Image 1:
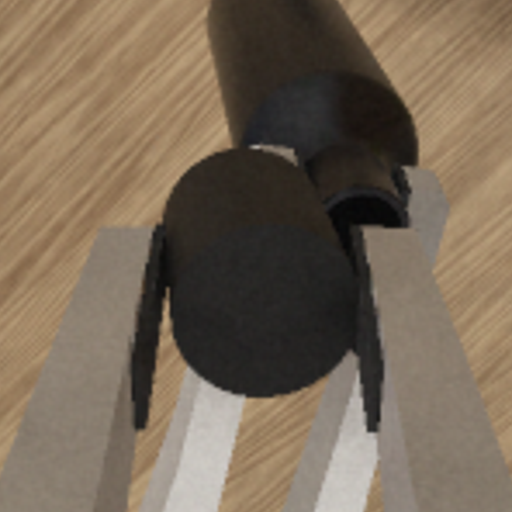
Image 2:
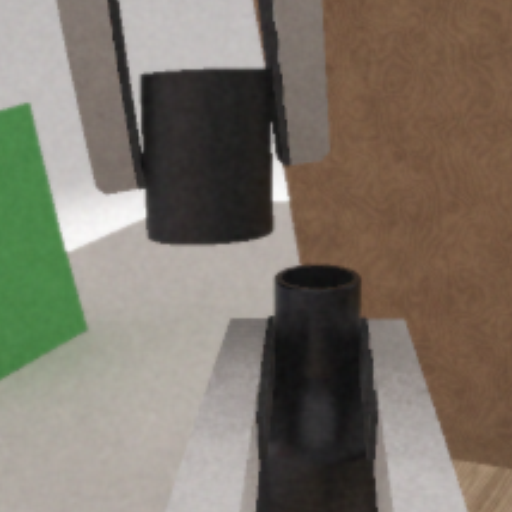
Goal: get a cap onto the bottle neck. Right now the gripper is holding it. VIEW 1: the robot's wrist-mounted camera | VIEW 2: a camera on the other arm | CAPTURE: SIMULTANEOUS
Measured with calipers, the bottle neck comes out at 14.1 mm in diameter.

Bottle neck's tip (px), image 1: (360, 233)
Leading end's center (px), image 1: (243, 223)
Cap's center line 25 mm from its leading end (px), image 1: (265, 309)
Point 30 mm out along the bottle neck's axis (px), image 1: (407, 353)
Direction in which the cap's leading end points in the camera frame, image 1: [-0.06, -0.46, 0.89]
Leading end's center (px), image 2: (210, 234)
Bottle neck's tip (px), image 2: (317, 276)
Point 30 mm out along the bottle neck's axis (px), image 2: (318, 88)
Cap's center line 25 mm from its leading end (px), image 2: (205, 78)
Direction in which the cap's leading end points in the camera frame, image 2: [0.01, 0.93, 0.37]
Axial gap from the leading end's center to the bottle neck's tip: 0.66 cm
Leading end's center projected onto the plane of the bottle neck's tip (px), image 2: (212, 272)
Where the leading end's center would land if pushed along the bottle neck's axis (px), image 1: (238, 201)
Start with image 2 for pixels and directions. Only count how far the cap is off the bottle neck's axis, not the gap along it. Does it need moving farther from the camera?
No.
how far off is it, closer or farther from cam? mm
farther, 3.4 mm
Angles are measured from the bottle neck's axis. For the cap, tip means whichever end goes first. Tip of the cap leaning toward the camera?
Yes
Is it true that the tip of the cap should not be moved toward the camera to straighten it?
Yes
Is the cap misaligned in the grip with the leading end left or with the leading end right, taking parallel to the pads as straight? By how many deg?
Left, 6°
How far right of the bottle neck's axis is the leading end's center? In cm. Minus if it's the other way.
-1.71
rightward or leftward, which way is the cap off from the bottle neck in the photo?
leftward
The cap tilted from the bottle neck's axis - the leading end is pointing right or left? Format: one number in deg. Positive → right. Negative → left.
0
